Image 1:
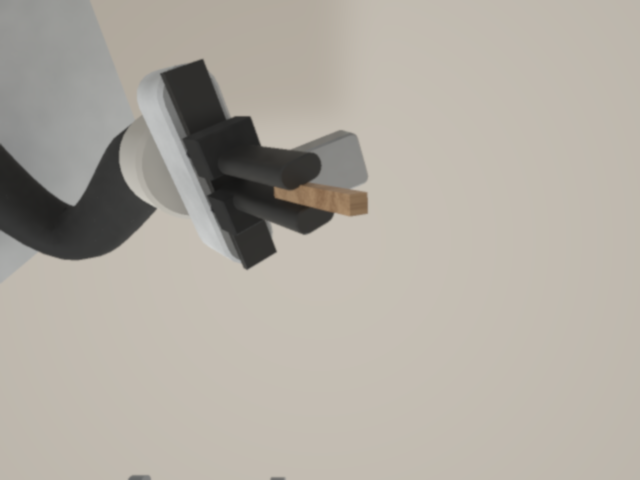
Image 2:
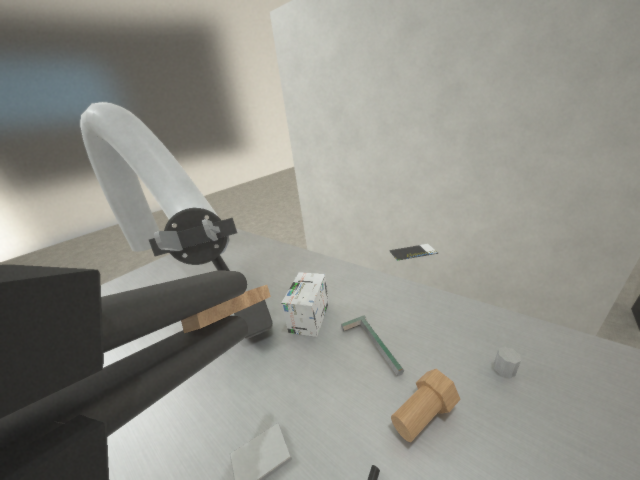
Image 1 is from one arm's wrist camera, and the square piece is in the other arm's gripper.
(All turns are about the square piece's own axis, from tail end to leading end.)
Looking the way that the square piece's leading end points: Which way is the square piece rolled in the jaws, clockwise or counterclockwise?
counterclockwise
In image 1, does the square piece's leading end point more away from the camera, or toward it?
toward
